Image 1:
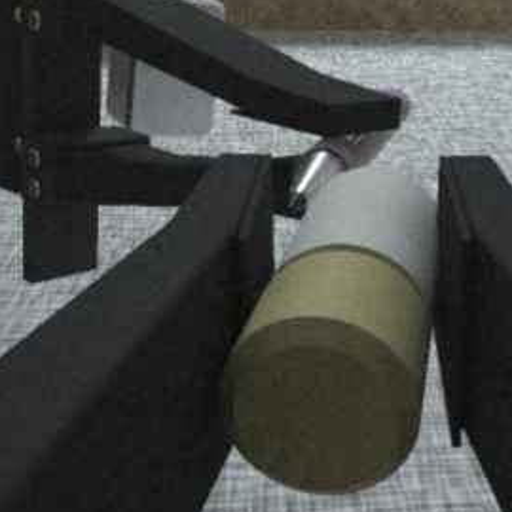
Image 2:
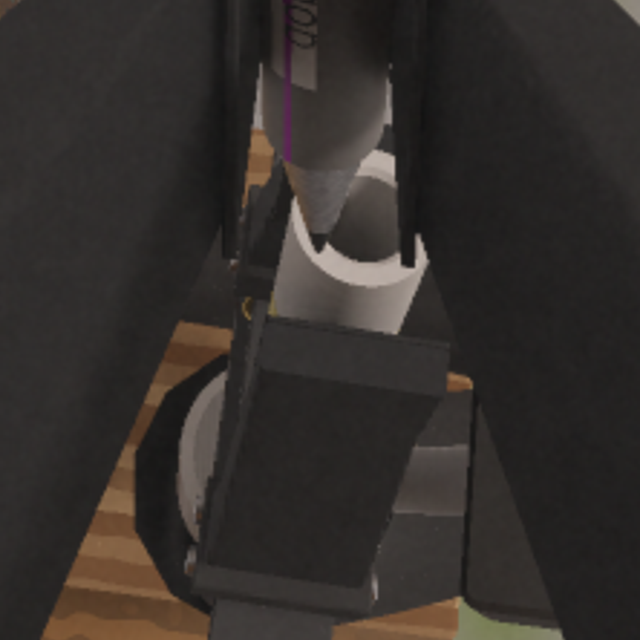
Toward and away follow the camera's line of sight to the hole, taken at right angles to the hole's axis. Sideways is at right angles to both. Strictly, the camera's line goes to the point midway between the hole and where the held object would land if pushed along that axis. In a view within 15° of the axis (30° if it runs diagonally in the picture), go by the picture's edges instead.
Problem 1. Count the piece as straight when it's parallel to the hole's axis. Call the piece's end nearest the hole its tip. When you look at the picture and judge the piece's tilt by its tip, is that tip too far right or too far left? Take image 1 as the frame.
The tip is too far left.

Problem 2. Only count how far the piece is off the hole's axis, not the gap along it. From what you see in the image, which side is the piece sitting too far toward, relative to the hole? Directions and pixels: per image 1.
The left

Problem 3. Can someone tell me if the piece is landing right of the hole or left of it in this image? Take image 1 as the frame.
It's landing left of it.

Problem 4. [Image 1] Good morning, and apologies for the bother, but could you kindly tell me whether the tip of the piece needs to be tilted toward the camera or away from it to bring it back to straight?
Away

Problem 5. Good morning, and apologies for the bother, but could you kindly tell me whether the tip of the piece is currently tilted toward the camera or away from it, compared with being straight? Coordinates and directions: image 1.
Toward

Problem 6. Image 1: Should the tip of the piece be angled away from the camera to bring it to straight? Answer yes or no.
yes

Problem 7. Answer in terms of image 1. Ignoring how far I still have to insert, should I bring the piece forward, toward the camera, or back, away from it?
I should bring it forward.

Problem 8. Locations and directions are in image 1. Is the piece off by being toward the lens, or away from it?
Away from the lens, 12.8 mm.
